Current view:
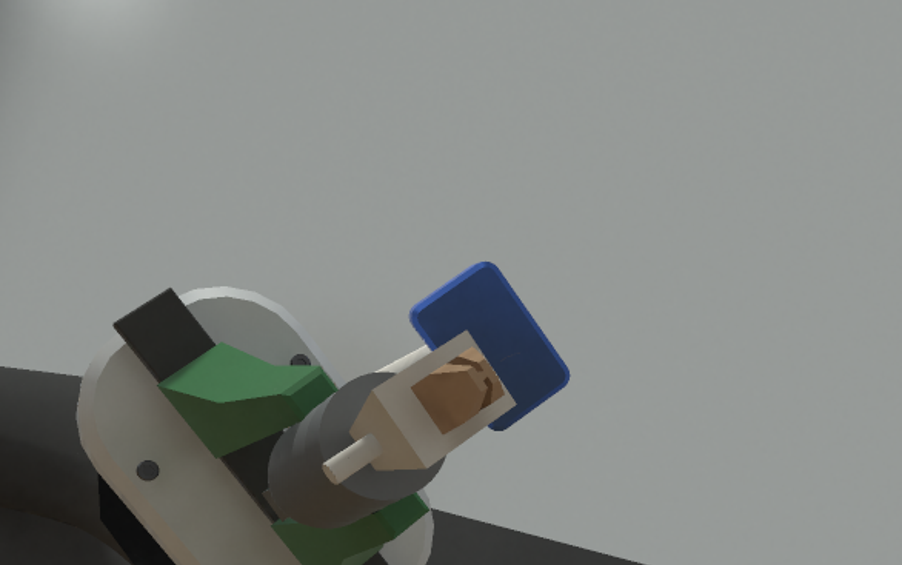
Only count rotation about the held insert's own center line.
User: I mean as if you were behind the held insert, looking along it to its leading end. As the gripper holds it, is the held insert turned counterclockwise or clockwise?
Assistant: counterclockwise
